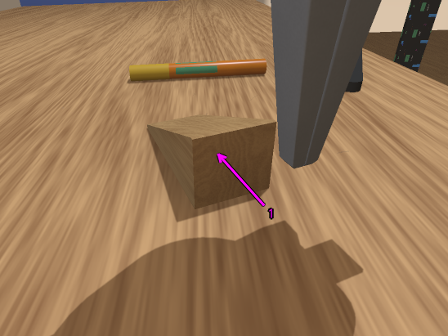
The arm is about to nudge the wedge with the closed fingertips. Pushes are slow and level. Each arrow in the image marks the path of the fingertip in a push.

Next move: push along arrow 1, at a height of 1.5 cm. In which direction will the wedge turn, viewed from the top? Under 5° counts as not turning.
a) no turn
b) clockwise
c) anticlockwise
a
